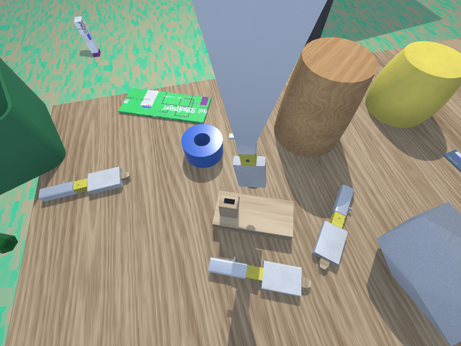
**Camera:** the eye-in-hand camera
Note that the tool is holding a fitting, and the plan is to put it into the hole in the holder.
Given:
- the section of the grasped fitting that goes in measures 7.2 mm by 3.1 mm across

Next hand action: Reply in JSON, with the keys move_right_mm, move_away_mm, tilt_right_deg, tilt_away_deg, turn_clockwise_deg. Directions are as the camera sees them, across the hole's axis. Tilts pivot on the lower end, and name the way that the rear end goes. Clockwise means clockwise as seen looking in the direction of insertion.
{"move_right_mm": -16.7, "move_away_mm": -12.0, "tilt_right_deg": 9, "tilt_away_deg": -1, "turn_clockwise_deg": 1}
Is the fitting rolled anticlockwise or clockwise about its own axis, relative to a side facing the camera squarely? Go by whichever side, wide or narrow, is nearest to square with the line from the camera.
Clockwise
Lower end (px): (253, 187)
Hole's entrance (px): (229, 201)
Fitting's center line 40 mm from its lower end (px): (248, 158)
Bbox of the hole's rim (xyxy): [223, 198, 235, 204]
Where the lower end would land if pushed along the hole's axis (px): (252, 189)
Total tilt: 9°
